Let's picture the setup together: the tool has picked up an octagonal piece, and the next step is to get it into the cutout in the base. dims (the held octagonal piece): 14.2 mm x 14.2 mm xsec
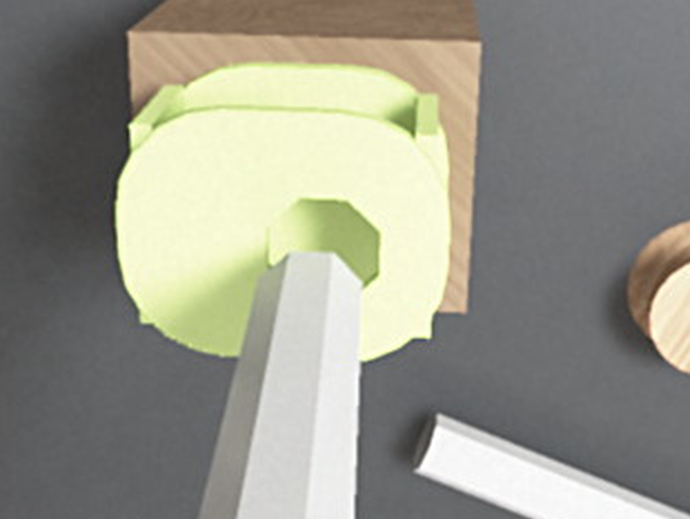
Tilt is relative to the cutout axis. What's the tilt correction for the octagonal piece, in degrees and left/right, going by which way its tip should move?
2.5° right
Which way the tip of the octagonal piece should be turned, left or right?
It should be turned to the right.
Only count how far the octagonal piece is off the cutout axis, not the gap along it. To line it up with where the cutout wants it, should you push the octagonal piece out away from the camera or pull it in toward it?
Pull in
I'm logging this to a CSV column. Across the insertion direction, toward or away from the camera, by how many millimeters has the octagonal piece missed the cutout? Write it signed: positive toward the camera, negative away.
-4
